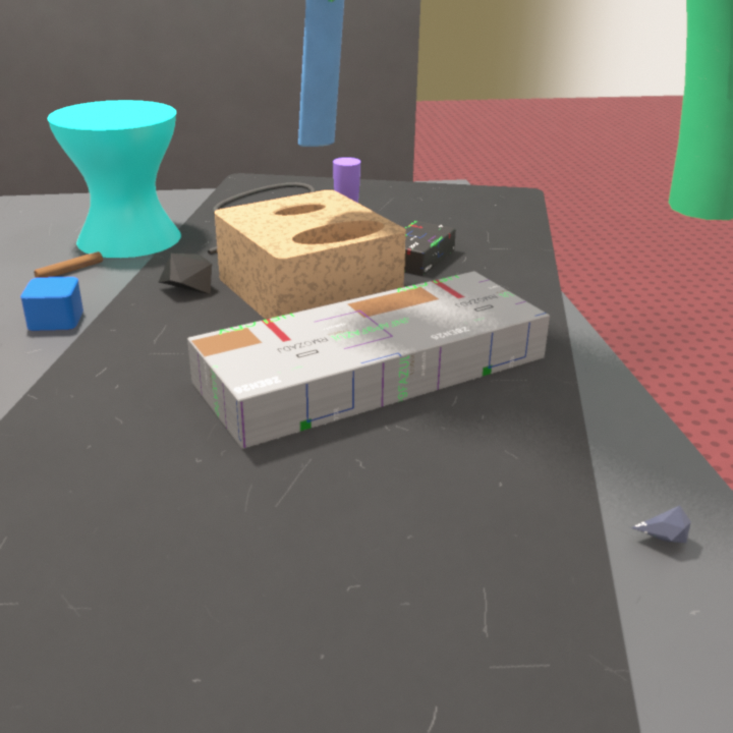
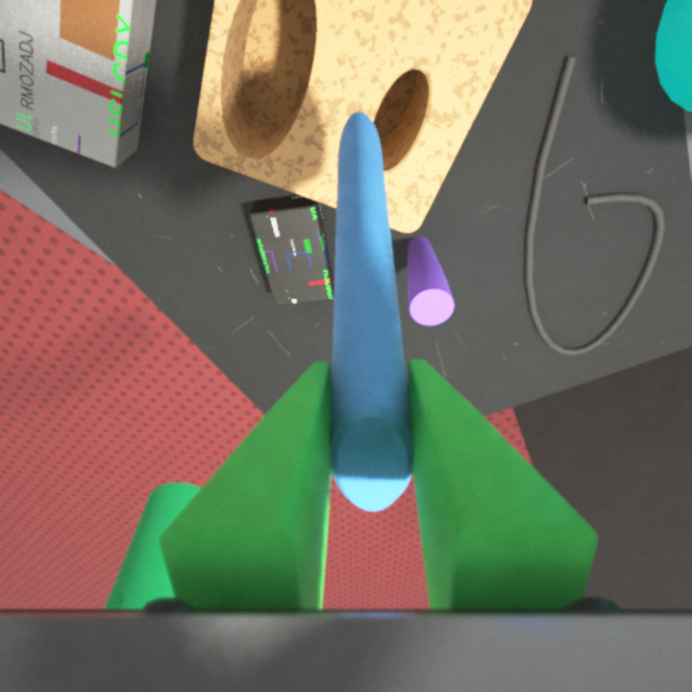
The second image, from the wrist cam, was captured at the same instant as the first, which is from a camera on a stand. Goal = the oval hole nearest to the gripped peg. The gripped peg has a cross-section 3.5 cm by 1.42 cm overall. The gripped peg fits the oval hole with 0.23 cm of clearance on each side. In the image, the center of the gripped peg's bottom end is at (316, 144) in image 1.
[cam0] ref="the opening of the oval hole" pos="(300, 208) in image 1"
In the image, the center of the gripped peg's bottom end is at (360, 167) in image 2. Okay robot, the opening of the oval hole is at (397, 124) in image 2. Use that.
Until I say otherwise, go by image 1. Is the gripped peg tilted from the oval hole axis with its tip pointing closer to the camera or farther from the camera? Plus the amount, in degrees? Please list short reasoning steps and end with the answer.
If it were straight, the gripped peg would be seen about 75° from end-on
It's seen about 82° from end-on
Its back end leans 82 - 75 = 7° farther from the camera, so its tip points closer to the camera
Answer: 7° closer
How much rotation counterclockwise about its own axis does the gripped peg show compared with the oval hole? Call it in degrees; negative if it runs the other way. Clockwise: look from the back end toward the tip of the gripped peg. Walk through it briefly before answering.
Across its tip, its midline runs from (309, 143) to (323, 145)
Matched to the oval hole, that would run from (312, 143) to (320, 145)
So it's rolled about 23° counterclockwise
Answer: 23
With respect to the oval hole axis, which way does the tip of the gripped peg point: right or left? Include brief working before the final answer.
Tip at (316, 144)
50 mm back along its center line: (321, 65)
If it were straight, that would be at (315, 66)
The difference has a component of 6.3 px right
At about 1.57 px/mm, that's 6.3 / 1.57 = 4.0 mm
Its back end leans asin(4.0 / 50) = 5° that way, so its tip points left
Answer: Left
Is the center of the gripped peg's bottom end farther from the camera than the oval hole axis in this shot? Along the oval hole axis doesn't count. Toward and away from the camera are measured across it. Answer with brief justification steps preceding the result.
Image 1: tip at (316, 144), oval hole at (300, 208)
Image 2: tip at (360, 167), oval hole at (397, 124)
Let g be the gap along the axis, d the offset away from image 1's camera, and s the offset to the right in image 1
s ≈ 11.9 mm
In image 1 it looks 41.9 mm out along the axis: 0.95 g + 0.33 d = 41.9
In image 2 it looks 8.3 mm out along the axis: 0.26 g + 0.89 d + 0.37 s = 8.3
Solving: g = 47.4 mm, d = -9.5 mm
Answer: No
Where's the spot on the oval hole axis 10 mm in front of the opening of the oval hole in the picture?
(300, 195)
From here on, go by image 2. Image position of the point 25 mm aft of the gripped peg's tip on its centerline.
(361, 209)
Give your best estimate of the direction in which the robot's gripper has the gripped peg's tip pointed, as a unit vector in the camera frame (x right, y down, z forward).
[0.00, -0.74, 0.67]
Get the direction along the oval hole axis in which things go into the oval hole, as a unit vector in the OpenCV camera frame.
[0.02, -0.64, 0.77]
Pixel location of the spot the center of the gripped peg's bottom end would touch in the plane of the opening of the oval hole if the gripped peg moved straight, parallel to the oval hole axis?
(359, 126)
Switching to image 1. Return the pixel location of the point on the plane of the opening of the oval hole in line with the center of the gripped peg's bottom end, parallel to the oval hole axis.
(317, 213)
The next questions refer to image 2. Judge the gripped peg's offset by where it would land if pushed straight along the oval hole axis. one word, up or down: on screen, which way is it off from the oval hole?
down
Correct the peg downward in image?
No
